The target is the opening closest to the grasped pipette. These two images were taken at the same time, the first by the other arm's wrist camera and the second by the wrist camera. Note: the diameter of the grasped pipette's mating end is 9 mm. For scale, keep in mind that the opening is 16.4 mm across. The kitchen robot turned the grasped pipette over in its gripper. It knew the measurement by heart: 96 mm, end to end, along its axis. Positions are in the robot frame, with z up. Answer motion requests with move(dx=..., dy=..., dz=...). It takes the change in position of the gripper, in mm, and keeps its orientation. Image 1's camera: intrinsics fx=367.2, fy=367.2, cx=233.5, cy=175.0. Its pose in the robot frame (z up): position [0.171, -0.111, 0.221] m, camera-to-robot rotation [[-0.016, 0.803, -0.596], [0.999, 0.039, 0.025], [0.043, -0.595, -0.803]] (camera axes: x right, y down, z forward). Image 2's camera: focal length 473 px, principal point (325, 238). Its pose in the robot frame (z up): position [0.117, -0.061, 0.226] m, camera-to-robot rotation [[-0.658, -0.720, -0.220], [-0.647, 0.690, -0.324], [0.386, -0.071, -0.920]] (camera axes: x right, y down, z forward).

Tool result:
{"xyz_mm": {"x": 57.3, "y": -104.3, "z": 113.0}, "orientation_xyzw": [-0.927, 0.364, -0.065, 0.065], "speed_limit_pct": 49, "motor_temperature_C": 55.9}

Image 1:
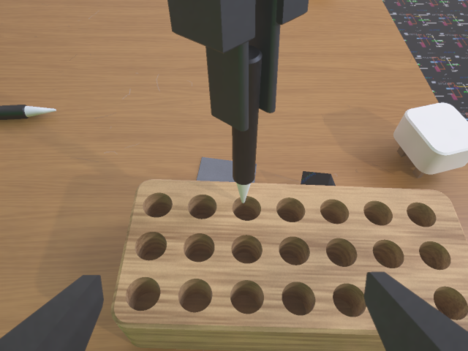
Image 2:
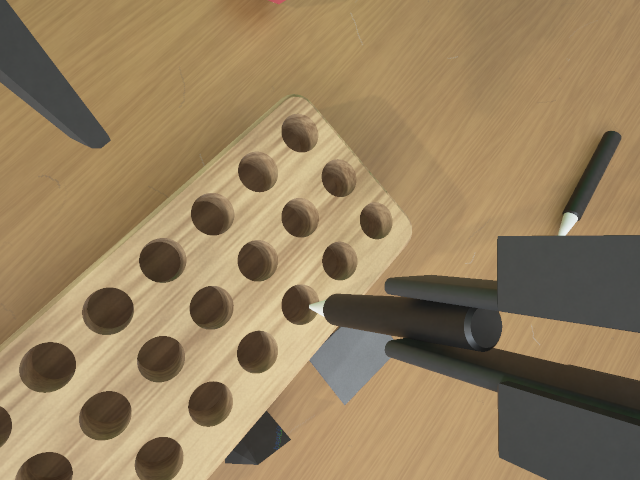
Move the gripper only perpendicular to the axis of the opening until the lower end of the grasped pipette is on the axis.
move(dx=3.3, dy=2.1, dz=0.0)
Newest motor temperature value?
55.9 C
